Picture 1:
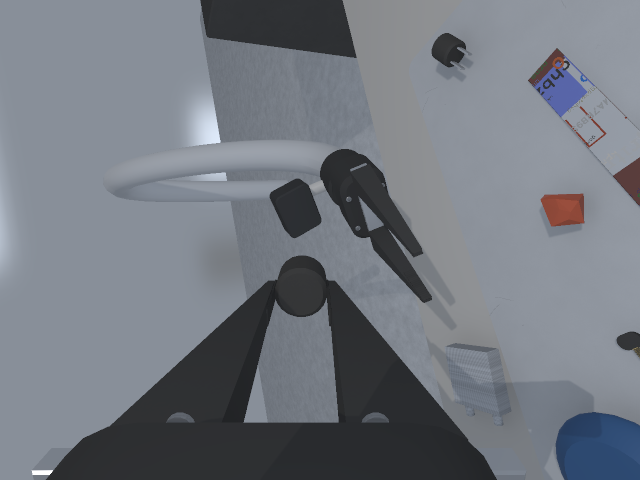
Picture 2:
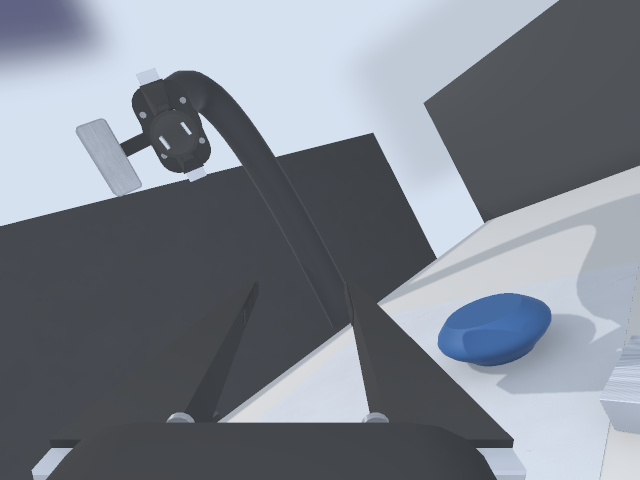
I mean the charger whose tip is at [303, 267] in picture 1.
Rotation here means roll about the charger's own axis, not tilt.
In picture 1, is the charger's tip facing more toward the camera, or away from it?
Away
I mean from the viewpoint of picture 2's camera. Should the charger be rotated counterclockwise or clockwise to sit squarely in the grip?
Clockwise
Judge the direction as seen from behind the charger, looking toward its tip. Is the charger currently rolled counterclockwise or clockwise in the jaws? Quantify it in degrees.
Clockwise, 12°
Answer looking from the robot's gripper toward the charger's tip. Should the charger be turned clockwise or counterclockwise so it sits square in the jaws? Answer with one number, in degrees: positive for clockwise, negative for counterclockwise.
-12
